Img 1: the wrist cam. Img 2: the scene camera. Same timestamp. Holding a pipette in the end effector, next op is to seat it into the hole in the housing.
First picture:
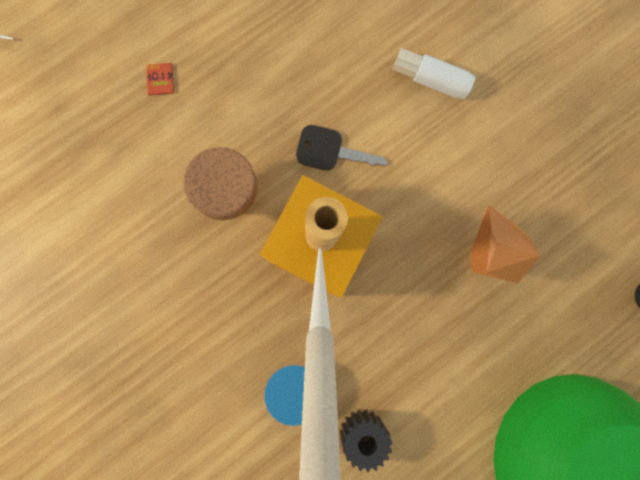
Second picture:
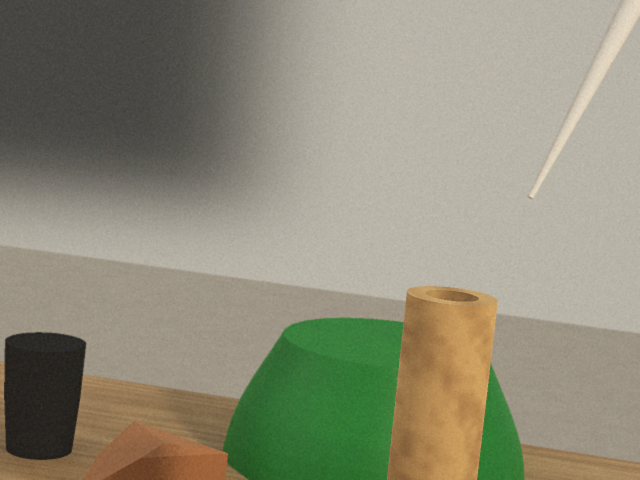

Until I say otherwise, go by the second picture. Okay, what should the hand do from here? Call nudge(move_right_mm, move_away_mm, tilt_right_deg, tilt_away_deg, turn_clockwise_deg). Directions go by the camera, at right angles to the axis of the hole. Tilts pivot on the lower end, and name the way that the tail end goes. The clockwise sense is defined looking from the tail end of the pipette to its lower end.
nudge(-11.7, -8.1, -21, -21, 0)

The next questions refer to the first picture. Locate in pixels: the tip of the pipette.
(320, 249)

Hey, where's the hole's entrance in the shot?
(326, 217)

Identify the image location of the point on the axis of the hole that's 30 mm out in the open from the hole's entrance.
(331, 201)

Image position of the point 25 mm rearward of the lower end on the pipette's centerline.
(320, 286)

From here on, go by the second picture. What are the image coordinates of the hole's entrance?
(452, 295)

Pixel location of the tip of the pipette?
(530, 197)

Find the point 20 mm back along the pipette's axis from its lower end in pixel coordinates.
(580, 103)

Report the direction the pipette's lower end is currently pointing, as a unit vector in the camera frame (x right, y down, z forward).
[-0.48, 0.87, -0.15]

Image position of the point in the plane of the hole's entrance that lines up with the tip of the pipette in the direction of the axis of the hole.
(518, 295)

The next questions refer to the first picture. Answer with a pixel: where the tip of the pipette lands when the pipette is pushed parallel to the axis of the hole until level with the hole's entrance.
(318, 254)

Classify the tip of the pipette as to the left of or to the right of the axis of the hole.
left
